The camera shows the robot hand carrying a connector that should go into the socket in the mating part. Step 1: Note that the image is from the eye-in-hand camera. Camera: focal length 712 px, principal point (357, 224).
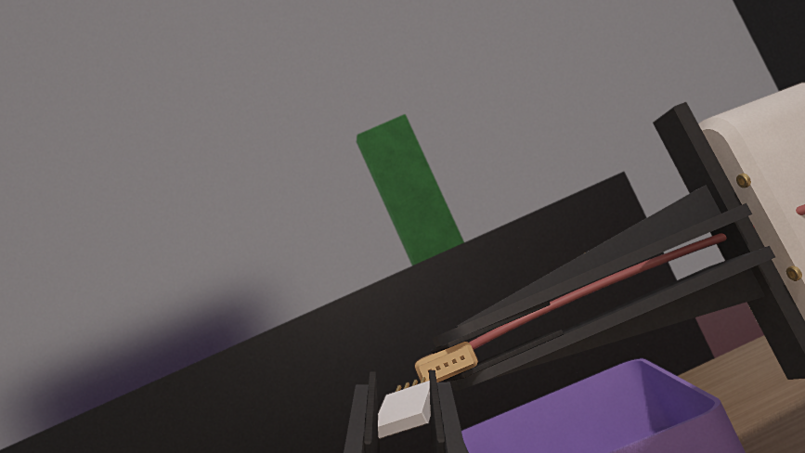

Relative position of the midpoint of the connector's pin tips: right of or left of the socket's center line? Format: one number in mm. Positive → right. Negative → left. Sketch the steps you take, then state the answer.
Tip at (416, 381), socket at (446, 364)
Gap along the axis ≈ 9.4 mm
Pushed straight in, it lands at (417, 379)
Its miss has a component of 29.2 px left
Scale that way ≈ 3.46 px/mm
Offset = 29.2 / 3.46 = 8.4 mm
So: -8.4
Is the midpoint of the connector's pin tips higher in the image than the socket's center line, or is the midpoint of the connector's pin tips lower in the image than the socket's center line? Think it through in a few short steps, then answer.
Tip at (416, 381), socket at (446, 364)
Gap along the axis ≈ 9.4 mm
Pushed straight in, it lands at (417, 379)
Its miss has a component of 14.5 px down in the image
Scale that way ≈ 3.51 px/mm
Offset = 14.5 / 3.51 = 4.1 mm
So: lower
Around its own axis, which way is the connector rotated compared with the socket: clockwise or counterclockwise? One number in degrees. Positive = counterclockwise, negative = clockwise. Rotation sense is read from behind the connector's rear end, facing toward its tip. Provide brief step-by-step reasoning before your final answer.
Across its tip, its midline runs from (398, 387) to (433, 375)
Matched to the socket, that would run from (398, 387) to (433, 374)
So it's rolled about 1° clockwise
So: -1
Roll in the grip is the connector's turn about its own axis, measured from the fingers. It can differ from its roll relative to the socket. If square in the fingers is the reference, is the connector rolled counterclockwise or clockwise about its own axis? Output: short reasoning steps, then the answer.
Across its tip, its midline runs from (398, 387) to (433, 375)
Square in the fingers, that would run from (396, 380) to (435, 382)
So it's rolled about 23° counterclockwise
So: counterclockwise
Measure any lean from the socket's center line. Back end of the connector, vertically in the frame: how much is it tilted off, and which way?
23°, down
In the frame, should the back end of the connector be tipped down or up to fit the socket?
up
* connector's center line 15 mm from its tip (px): (406, 407)
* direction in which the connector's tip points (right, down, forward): [0.24, -0.25, 0.94]
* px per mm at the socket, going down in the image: 3.5
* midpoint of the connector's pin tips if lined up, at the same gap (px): (446, 366)
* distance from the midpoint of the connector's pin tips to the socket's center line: 9.4 mm
